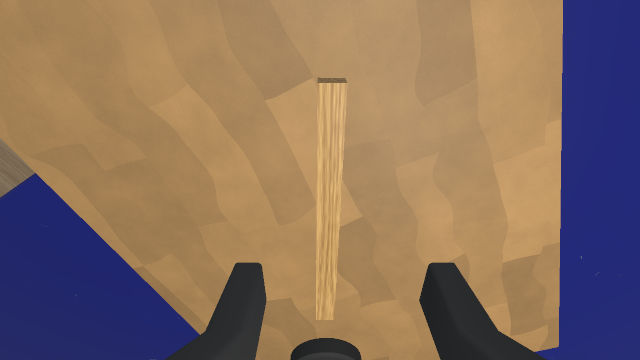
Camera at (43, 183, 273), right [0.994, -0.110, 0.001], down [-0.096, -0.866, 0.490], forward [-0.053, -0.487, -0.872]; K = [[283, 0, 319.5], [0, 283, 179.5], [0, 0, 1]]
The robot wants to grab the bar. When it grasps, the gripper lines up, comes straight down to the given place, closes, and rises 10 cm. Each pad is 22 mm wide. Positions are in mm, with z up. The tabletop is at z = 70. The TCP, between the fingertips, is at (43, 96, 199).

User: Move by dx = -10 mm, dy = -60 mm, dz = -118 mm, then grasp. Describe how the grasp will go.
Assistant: It's held firmly, and lifts cleanly.
